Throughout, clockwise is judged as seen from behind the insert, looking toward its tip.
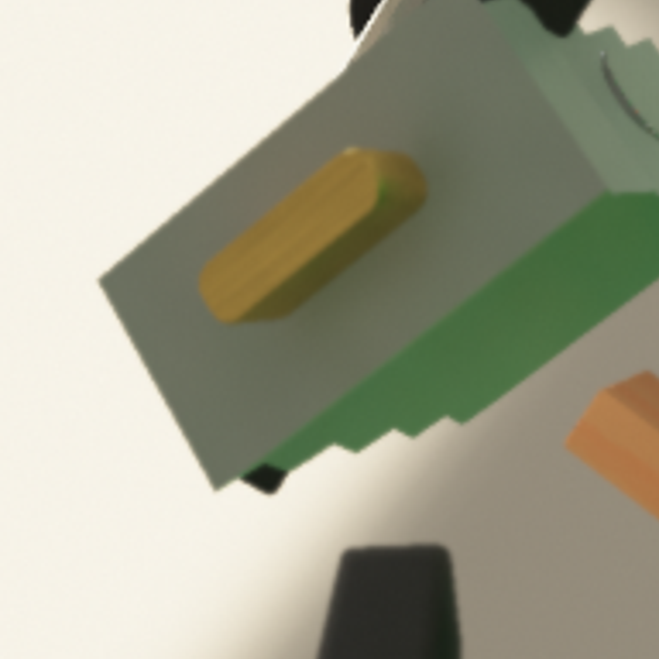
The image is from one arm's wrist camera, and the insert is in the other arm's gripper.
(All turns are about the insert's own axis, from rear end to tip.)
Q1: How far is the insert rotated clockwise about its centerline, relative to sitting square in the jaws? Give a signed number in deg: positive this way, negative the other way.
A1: -19
